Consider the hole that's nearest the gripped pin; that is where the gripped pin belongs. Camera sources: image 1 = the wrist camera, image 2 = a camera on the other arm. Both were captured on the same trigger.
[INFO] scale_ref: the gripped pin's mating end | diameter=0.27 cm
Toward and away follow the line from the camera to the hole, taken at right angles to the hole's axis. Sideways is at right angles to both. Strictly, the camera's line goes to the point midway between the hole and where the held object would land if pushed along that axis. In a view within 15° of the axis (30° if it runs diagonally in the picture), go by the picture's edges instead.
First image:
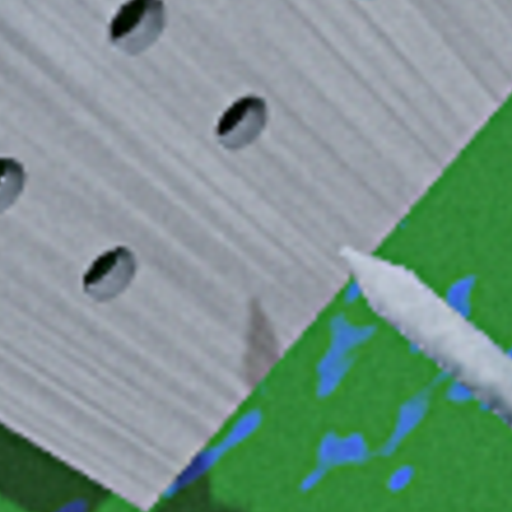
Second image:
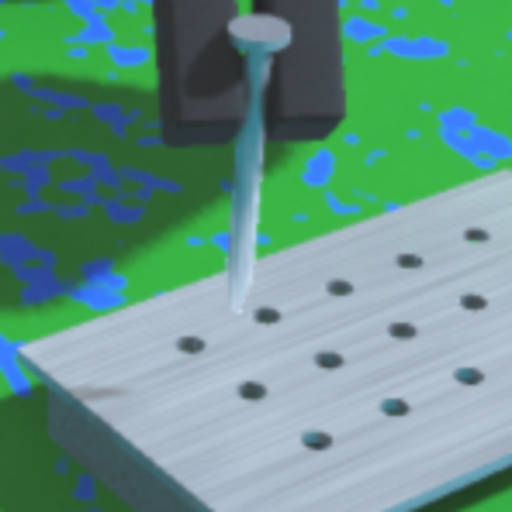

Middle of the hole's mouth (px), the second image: (251,390)
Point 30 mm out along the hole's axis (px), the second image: (274,140)
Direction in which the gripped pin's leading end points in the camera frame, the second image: [-0.02, 0.74, 0.67]
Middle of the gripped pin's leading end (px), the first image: (343,250)
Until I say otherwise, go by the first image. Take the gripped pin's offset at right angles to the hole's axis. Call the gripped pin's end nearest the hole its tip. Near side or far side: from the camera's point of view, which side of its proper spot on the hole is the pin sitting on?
Far side
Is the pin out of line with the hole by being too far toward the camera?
No
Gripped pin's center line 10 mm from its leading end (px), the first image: (462,351)
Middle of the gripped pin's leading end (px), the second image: (236,313)
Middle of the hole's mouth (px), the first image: (242,123)
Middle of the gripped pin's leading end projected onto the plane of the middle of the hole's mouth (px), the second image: (229,388)
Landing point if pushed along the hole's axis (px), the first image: (236,160)
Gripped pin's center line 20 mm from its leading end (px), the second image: (250,141)
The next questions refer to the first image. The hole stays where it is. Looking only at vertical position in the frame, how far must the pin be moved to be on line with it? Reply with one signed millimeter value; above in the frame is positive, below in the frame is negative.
+1.7 mm
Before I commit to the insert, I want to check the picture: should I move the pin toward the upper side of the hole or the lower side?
Move it toward the upper side in the picture.
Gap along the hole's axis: 9.6 mm
